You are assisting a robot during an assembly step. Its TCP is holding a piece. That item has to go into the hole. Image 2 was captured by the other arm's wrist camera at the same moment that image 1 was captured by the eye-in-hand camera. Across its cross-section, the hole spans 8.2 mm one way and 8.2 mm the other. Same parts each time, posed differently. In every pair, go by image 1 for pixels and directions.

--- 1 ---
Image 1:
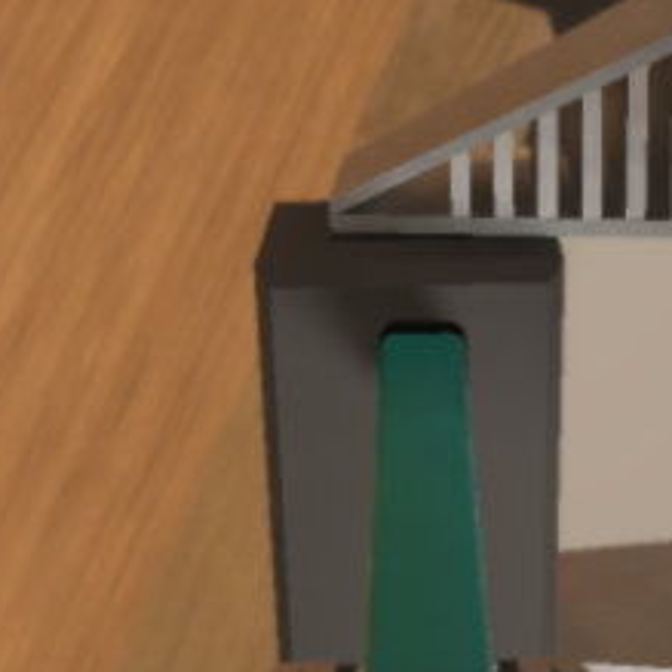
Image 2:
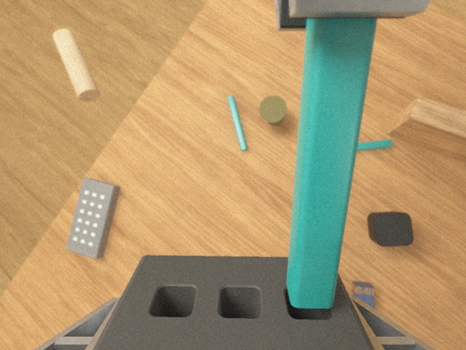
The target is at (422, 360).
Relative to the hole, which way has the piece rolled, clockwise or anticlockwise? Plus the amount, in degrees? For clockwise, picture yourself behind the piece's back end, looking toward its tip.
0 deg
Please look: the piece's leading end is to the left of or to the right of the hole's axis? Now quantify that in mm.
0.0 mm
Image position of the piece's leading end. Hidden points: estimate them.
(422, 368)

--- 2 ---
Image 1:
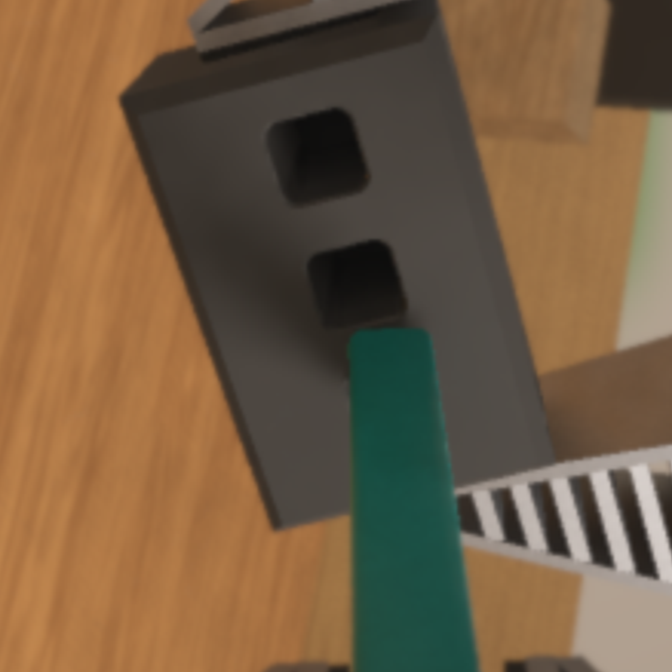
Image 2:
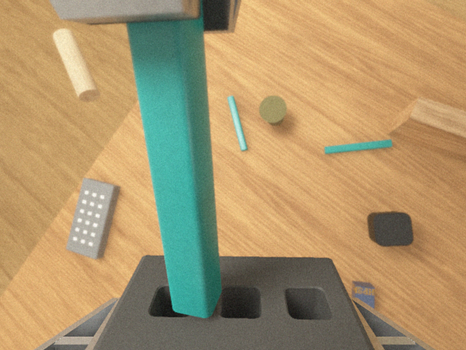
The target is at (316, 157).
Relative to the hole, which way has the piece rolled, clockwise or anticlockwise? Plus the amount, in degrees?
14 deg clockwise
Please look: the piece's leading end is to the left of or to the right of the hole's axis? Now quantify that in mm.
9.3 mm right
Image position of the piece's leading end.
(390, 363)

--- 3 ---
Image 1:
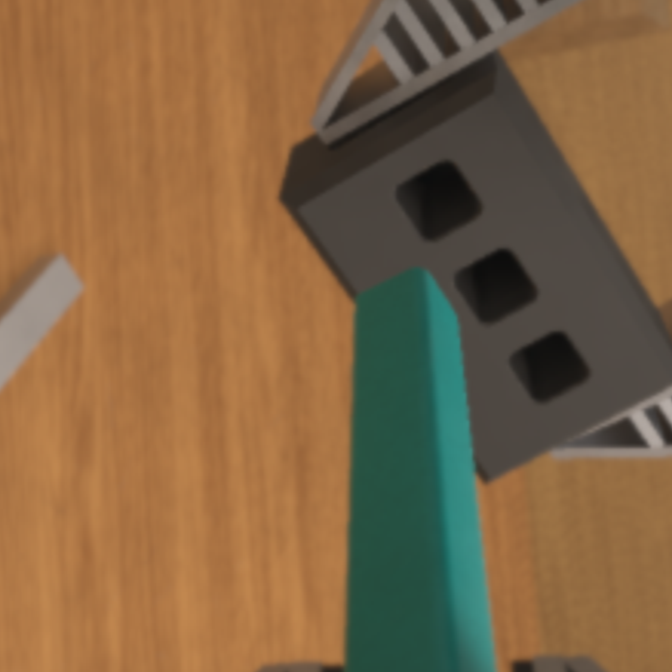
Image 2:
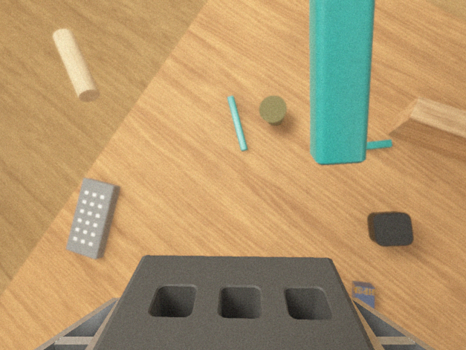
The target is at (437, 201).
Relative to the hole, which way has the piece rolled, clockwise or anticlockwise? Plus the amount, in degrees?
3 deg clockwise
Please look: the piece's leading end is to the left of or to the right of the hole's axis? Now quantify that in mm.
3.8 mm left
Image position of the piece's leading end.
(405, 309)

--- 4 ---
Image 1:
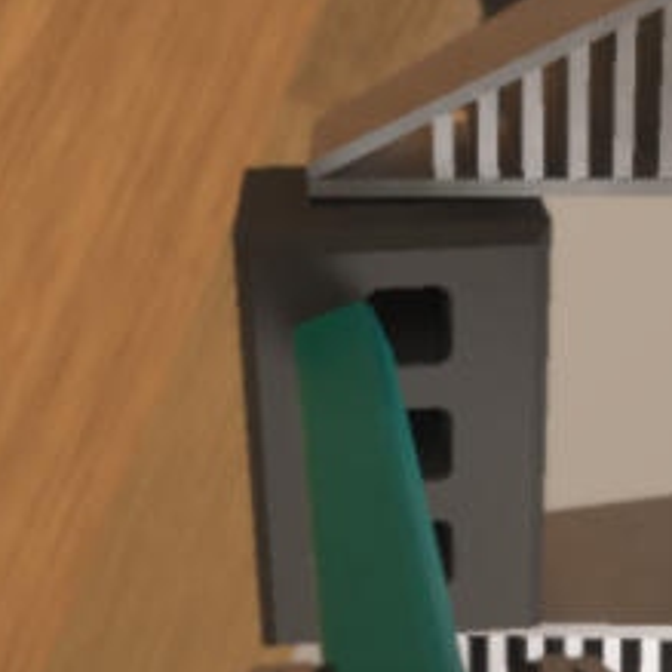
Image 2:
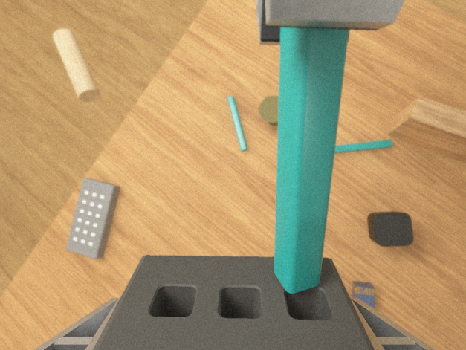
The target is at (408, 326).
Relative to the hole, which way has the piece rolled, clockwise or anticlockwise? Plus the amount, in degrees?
20 deg anticlockwise
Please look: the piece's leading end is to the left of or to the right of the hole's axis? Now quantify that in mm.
6.3 mm left
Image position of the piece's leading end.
(343, 344)
